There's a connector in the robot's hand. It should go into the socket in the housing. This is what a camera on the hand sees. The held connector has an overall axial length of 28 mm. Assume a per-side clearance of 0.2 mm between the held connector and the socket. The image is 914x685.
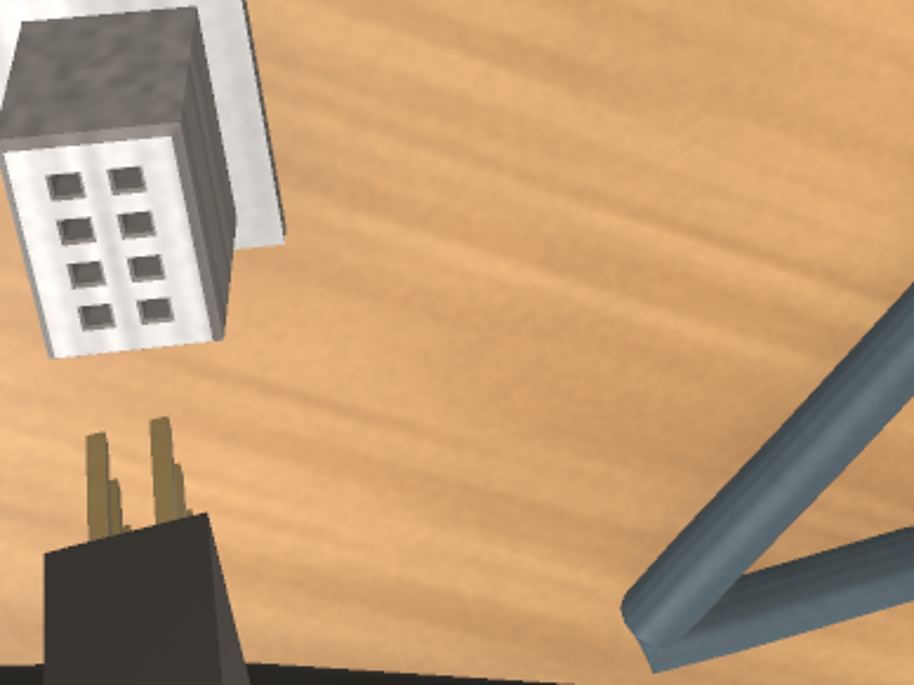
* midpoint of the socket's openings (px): [111, 250]
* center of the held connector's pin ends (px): [147, 502]
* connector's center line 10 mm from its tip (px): [156, 675]
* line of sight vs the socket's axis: 42°

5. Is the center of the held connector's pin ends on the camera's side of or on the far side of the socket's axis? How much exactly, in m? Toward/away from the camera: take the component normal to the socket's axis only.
far side, 0.0054 m

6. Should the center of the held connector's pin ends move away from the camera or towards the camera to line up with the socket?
towards

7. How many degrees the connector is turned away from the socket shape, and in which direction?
2° counterclockwise

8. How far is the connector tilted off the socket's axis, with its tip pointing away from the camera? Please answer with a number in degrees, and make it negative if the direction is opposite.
8

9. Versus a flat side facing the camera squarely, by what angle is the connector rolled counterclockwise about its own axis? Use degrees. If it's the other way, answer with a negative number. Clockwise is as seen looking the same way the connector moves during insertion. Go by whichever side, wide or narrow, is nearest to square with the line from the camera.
9
